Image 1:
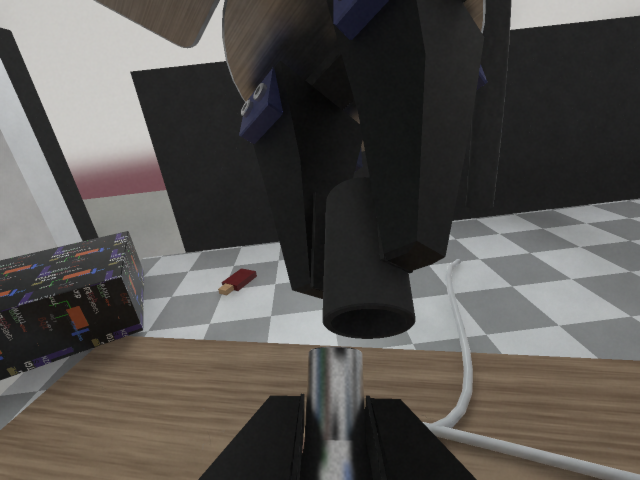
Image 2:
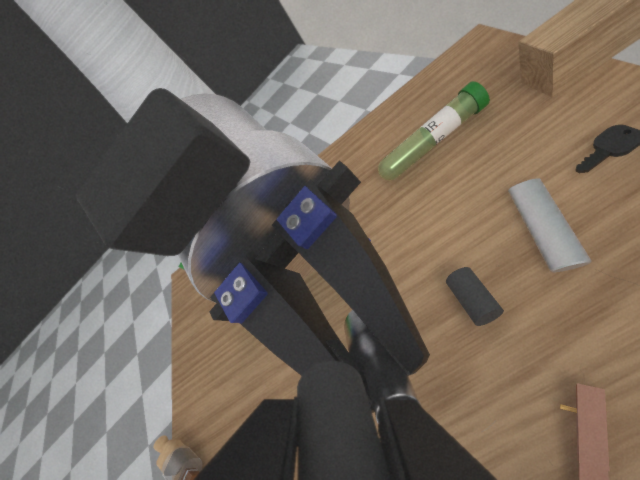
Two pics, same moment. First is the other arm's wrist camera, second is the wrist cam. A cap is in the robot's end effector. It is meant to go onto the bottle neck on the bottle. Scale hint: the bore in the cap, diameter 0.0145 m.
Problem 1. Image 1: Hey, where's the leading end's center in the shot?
(368, 324)

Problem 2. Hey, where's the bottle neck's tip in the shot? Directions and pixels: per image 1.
(335, 352)

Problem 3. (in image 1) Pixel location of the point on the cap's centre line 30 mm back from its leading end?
(361, 209)

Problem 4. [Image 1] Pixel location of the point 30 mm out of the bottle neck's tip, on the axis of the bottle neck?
(335, 249)

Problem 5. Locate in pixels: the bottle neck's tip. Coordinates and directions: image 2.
(400, 415)

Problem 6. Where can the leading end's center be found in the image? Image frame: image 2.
(330, 388)

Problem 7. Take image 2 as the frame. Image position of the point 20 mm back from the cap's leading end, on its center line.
(340, 459)

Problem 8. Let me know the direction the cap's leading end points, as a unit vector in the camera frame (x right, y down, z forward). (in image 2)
[-0.08, -0.29, 0.95]

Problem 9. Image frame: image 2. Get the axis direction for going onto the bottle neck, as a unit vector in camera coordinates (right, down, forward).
[-0.03, -0.23, 0.97]

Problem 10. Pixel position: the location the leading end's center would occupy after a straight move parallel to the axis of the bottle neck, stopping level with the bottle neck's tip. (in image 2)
(329, 385)

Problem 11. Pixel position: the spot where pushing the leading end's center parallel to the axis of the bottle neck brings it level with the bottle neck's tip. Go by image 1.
(368, 329)

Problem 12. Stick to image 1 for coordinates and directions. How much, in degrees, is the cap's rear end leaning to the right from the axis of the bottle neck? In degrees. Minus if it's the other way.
0

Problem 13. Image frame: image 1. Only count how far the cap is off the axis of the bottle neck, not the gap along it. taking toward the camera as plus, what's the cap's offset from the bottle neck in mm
+21 mm

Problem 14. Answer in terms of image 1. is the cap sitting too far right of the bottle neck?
yes

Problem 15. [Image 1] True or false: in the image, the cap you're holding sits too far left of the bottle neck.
False

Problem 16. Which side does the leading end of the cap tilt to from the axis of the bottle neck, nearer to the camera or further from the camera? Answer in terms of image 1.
nearer
